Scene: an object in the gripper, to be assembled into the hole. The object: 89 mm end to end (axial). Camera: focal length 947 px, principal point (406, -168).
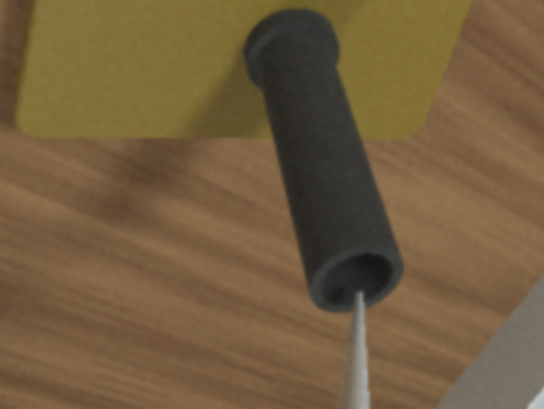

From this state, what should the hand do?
Tilt the object's tail end 8.9 deg right and 31.2 deg to the far side, pivoting on its tip. Shift the object 3.2 mm to the near side. Then slide it straight in.
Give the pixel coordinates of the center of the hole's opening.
(357, 280)
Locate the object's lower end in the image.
(358, 295)
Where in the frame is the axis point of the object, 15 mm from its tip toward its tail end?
(356, 345)
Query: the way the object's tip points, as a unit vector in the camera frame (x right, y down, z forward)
[-0.02, 0.00, 1.00]
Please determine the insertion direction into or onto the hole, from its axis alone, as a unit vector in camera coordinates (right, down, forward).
[-0.29, -0.46, 0.84]
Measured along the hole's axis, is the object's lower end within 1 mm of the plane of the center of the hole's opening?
yes
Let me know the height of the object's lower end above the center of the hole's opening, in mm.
0.5
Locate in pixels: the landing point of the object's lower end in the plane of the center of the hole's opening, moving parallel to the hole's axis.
(358, 292)
